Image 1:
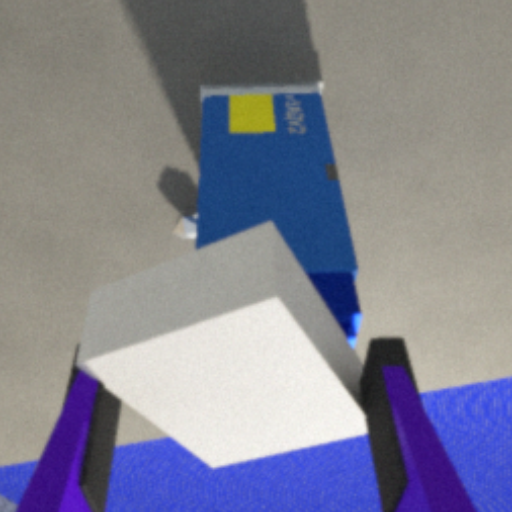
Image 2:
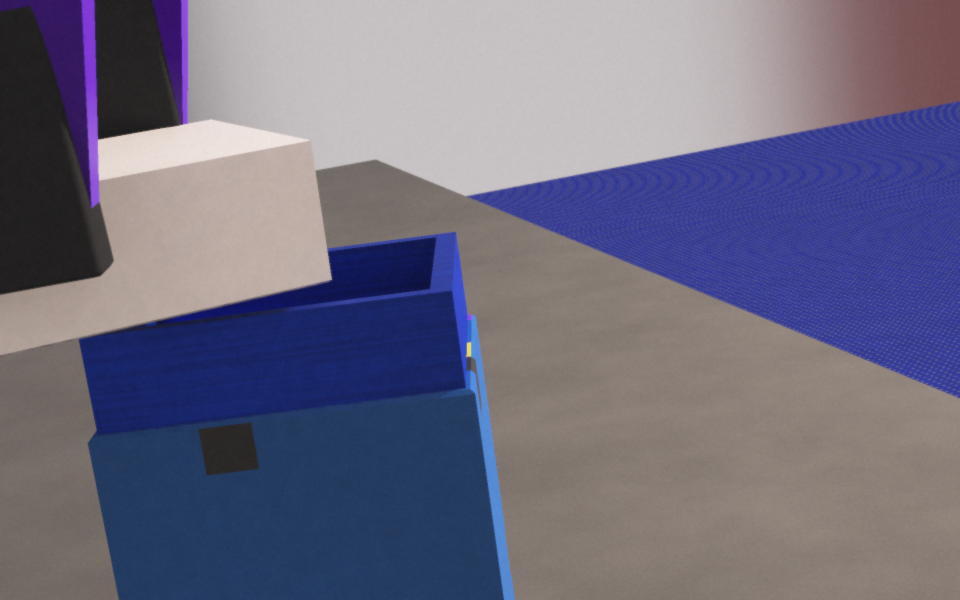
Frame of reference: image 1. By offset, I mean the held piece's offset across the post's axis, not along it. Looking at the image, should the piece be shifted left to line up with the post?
No

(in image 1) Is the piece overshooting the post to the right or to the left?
left

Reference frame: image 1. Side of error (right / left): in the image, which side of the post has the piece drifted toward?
Left

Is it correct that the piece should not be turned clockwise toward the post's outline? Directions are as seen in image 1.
No

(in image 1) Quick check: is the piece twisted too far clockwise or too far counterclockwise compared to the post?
counterclockwise

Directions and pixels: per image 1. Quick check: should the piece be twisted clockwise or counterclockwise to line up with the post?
clockwise

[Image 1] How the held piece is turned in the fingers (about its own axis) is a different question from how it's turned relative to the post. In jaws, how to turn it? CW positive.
+27°

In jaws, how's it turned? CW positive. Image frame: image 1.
-27°

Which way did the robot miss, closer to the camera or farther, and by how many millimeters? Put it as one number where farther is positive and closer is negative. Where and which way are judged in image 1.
-25.8 mm

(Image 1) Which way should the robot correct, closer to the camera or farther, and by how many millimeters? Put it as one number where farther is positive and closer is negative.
+25.8 mm

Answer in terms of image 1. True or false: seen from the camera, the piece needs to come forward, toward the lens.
False
